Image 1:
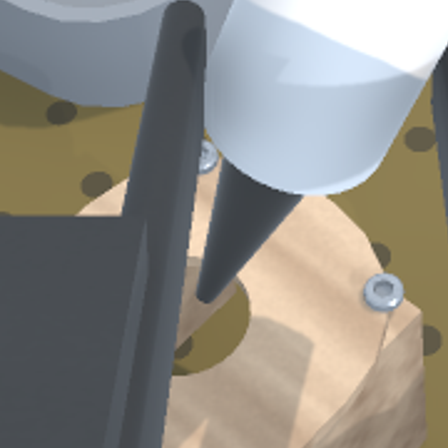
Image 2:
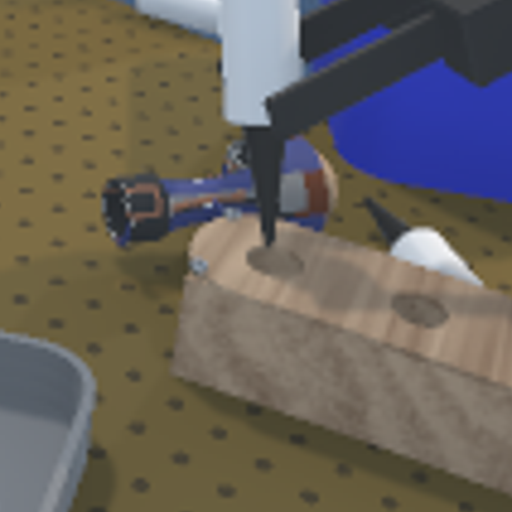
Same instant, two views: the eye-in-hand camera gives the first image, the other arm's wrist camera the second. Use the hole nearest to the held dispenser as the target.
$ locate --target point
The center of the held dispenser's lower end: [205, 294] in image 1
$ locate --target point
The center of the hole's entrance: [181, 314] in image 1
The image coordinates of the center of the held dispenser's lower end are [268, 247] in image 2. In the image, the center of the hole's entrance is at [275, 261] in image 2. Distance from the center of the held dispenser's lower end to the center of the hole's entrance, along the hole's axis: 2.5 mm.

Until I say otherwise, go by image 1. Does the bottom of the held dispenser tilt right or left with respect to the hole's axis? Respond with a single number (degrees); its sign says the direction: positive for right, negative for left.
-21
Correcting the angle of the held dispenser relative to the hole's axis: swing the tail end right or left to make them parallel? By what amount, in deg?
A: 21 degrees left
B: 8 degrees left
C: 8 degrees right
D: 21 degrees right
A
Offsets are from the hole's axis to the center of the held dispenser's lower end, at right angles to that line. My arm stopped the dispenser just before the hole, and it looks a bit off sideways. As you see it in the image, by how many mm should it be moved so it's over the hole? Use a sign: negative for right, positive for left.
+3 mm
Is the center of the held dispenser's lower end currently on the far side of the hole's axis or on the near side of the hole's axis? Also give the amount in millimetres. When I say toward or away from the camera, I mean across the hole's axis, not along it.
0 mm
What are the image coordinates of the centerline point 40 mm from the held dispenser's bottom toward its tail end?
[319, 62]
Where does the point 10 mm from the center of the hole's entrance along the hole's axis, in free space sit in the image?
[169, 263]
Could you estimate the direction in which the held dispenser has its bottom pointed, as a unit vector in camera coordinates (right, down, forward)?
[-0.30, 0.63, 0.71]
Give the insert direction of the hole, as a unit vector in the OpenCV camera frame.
[0.07, 0.65, 0.76]
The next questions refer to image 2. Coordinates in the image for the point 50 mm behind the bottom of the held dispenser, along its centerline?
[260, 44]
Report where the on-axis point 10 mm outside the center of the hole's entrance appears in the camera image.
[282, 227]
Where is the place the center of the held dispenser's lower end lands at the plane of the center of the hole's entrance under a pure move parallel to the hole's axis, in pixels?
[267, 255]
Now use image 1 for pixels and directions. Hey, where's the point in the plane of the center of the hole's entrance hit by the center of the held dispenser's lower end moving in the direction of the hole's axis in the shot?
[208, 306]
